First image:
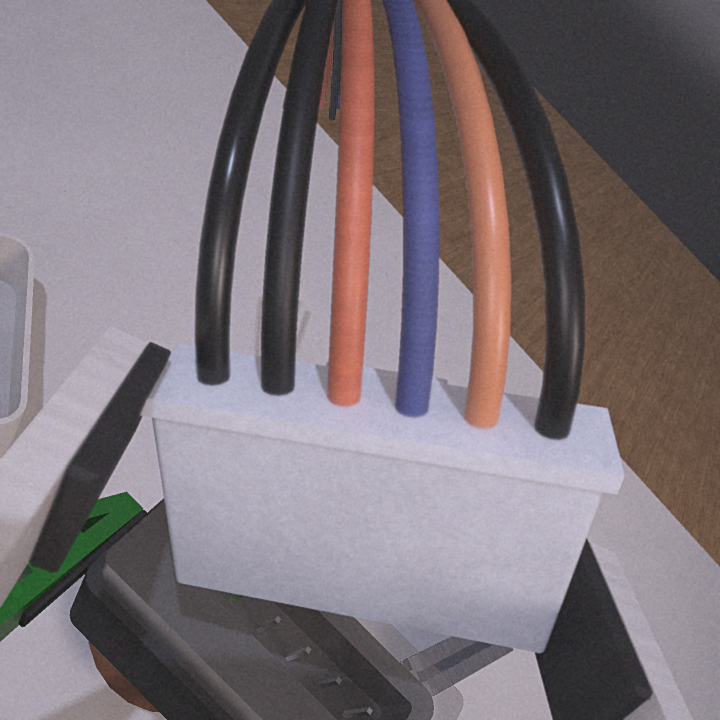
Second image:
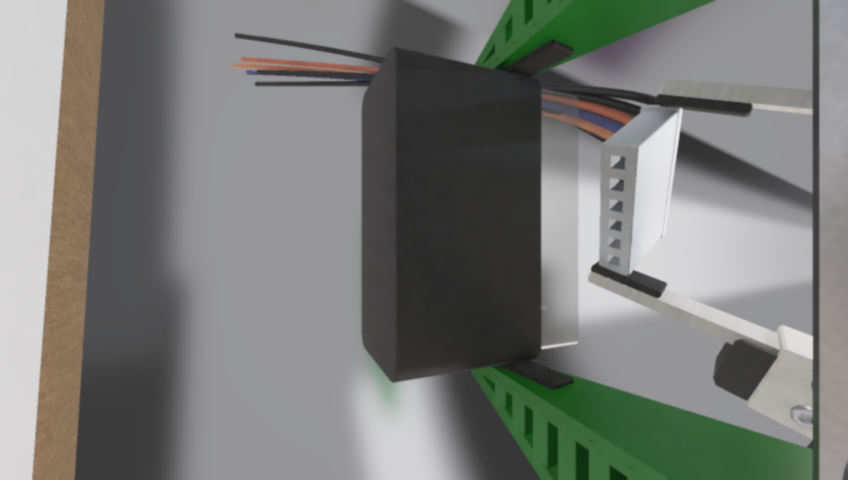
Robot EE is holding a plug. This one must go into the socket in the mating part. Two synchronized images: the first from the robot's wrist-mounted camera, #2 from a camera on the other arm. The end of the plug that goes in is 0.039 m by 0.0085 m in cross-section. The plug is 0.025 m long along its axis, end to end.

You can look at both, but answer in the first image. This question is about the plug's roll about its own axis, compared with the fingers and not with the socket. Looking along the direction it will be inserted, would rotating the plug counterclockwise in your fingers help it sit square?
Yes

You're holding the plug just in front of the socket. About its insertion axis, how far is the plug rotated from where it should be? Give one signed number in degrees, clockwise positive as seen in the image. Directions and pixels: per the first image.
-21°

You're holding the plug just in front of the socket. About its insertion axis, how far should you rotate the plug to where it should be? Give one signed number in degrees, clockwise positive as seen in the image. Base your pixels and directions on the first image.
+21°

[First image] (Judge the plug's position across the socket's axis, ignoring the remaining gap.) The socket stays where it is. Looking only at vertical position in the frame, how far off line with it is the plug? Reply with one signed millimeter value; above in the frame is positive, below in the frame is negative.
+1.9 mm

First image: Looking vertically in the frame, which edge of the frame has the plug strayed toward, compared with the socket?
The top edge

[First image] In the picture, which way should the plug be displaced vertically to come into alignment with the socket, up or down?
Down

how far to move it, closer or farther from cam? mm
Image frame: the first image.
farther, 1.1 mm

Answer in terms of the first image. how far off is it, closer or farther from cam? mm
closer, 1.1 mm

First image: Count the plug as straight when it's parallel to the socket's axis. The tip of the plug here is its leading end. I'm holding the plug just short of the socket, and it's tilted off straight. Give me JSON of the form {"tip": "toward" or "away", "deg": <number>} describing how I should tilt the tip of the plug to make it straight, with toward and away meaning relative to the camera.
{"tip": "toward", "deg": 8}

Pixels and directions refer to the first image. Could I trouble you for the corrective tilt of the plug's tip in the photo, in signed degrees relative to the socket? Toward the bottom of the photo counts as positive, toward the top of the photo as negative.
-32°

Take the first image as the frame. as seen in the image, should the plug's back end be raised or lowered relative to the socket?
it should be lowered.

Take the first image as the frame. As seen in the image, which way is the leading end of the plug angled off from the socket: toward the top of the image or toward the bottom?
bottom
